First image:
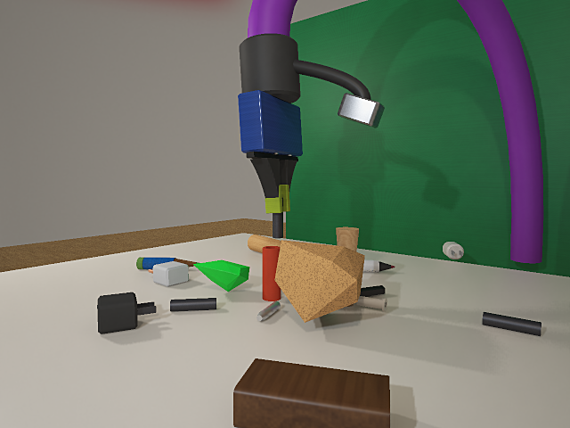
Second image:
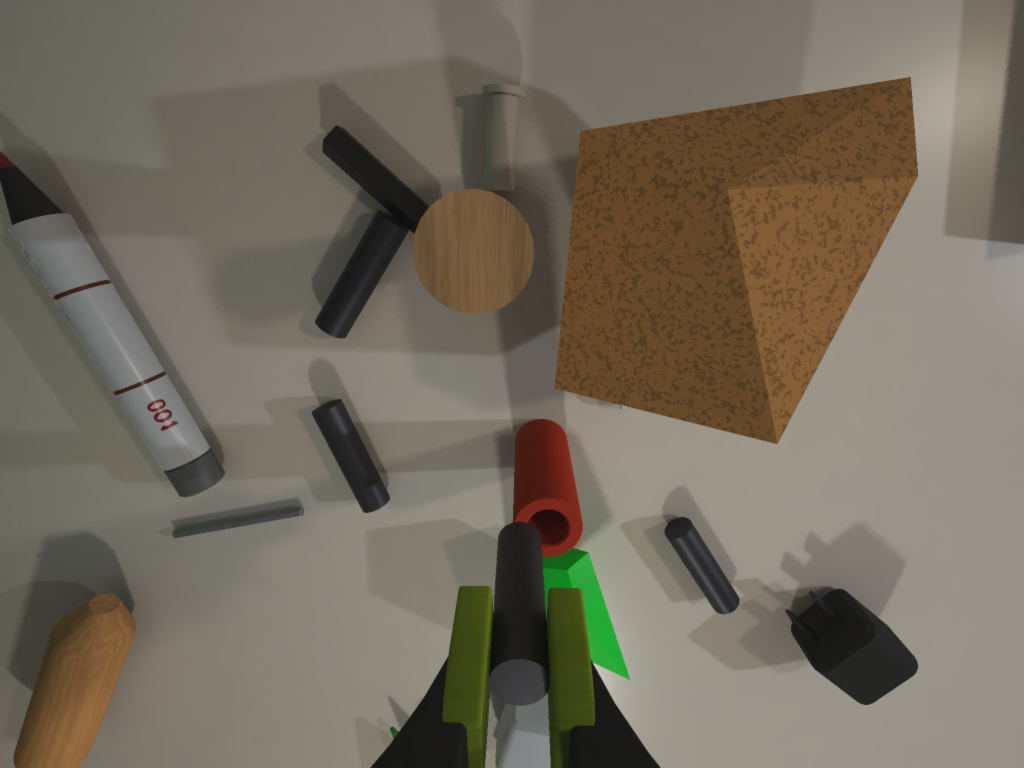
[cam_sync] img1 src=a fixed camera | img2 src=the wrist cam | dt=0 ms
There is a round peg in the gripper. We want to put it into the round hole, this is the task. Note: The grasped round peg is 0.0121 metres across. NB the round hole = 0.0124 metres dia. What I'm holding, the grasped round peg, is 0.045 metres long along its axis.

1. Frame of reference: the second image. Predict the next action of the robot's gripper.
Shift the round peg 8.2 mm right and 3.5 mm away from the camera. Then guide it straight in.
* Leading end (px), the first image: (277, 237)
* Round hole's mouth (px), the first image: (271, 247)
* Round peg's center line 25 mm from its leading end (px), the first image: (277, 215)
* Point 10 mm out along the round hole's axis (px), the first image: (271, 238)
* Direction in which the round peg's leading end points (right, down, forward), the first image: [-0.01, 1.00, 0.08]
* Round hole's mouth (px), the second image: (547, 528)
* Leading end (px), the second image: (519, 540)
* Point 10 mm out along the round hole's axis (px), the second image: (549, 549)
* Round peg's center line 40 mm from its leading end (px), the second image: (519, 659)
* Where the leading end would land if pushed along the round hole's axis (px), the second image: (519, 518)
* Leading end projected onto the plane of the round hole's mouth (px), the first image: (277, 246)
